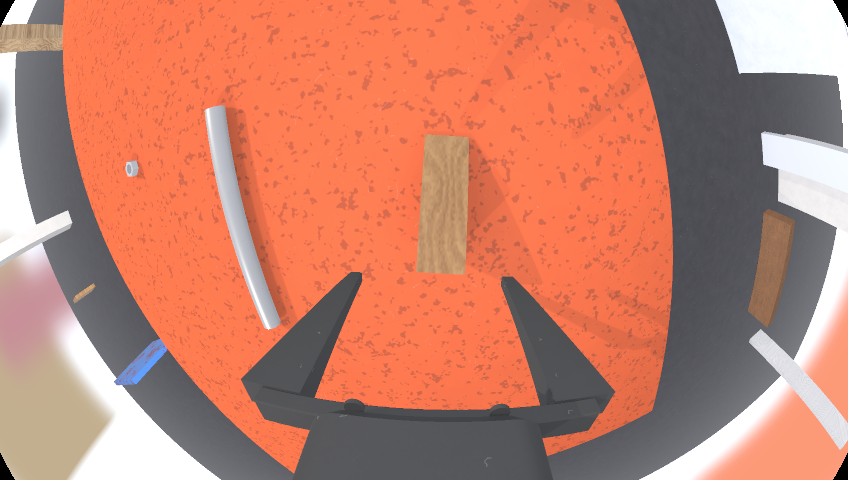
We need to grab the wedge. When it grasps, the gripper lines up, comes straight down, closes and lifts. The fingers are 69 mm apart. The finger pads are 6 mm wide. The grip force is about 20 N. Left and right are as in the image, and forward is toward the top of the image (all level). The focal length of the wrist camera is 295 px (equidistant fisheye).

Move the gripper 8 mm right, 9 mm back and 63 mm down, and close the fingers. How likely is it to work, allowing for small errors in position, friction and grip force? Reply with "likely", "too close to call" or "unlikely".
likely

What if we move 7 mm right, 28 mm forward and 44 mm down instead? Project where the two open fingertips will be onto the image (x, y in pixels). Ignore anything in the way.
[387, 199] and [502, 203]

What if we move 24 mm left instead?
[317, 274] and [452, 280]

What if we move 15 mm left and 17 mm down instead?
[342, 261] and [467, 265]
